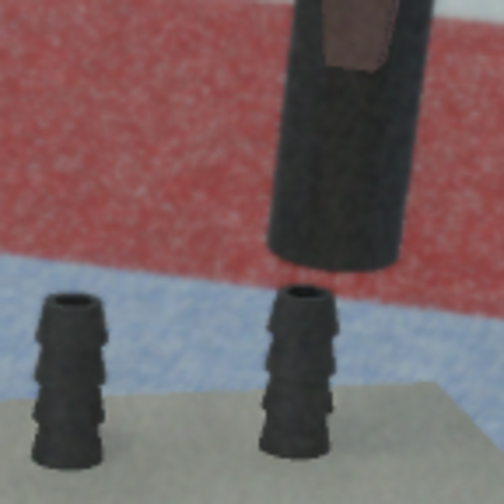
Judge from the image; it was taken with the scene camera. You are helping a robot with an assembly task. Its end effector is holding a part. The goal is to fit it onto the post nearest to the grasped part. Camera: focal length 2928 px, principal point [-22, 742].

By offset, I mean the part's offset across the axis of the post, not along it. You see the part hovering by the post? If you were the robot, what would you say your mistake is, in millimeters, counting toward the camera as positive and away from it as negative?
+4 mm

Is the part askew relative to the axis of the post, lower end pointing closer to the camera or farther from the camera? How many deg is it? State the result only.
0.3 degrees farther

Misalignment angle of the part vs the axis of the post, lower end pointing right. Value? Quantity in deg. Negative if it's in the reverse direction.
-2.7
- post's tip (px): [305, 292]
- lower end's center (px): [331, 253]
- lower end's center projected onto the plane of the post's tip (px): [327, 305]
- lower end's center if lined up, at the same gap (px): [309, 240]
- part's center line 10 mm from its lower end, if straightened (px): [339, 152]
